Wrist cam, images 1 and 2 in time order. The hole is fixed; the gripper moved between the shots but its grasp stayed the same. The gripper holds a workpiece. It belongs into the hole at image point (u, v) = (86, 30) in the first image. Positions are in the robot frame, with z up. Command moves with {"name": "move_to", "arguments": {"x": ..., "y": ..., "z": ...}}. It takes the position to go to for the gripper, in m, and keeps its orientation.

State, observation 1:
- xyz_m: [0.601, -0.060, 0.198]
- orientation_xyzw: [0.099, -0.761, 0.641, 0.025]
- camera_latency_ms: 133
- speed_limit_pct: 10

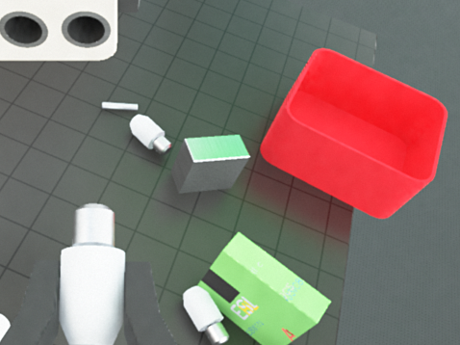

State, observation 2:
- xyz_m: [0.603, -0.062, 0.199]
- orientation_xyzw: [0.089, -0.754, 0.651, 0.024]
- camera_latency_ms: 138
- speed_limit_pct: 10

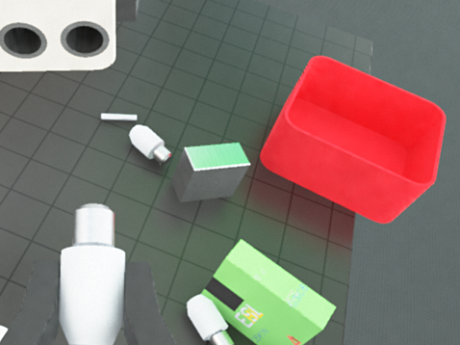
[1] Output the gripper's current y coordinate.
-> -0.062 m
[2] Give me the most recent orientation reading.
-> [0.089, -0.754, 0.651, 0.024]
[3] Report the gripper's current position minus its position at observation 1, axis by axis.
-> [0.002, -0.002, 0.001]
